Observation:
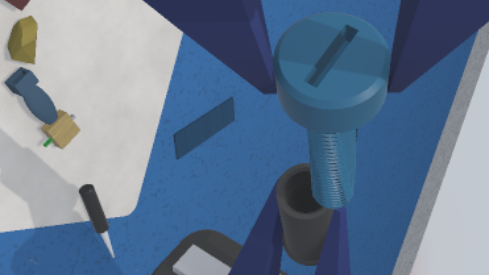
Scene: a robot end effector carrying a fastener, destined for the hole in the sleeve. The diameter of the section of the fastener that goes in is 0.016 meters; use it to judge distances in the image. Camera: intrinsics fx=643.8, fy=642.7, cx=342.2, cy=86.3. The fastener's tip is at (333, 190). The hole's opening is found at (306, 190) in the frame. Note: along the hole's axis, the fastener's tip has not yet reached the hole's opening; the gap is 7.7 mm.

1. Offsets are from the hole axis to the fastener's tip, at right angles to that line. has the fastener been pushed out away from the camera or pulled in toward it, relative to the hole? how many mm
pulled in toward the camera, 4 mm
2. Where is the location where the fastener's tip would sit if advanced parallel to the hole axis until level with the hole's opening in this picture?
(333, 197)
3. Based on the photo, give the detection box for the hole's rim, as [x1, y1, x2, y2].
[283, 169, 328, 211]
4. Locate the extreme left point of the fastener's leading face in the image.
(313, 191)
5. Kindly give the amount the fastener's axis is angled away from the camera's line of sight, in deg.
22
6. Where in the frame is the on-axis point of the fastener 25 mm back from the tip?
(332, 161)
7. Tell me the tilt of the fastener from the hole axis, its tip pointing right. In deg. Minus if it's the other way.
0
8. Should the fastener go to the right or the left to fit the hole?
It should go to the left.
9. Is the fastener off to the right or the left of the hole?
It's off to the right.
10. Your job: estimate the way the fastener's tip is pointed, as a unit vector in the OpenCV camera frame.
[-0.01, 0.52, 0.85]
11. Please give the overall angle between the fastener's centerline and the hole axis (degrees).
0
